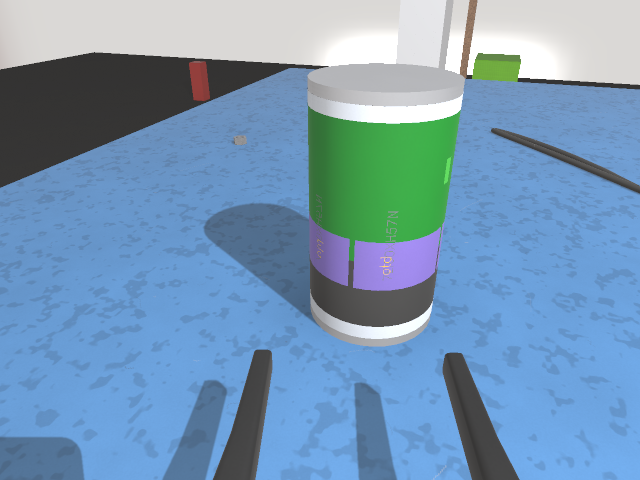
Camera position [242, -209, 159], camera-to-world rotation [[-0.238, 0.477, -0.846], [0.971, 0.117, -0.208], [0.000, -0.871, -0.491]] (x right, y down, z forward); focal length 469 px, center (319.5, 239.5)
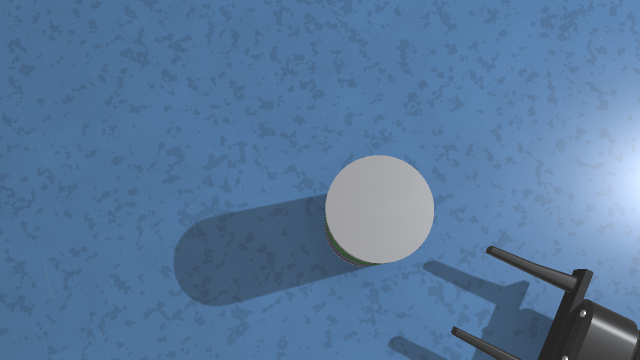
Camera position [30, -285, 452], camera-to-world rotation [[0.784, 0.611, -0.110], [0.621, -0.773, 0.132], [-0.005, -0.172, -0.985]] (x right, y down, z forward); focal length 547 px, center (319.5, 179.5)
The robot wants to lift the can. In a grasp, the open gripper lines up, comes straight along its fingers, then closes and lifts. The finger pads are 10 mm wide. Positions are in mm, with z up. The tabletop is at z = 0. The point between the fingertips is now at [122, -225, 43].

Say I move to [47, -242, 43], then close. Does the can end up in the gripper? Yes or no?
No

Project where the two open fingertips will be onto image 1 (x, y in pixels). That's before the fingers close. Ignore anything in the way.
[290, 247] and [411, 249]
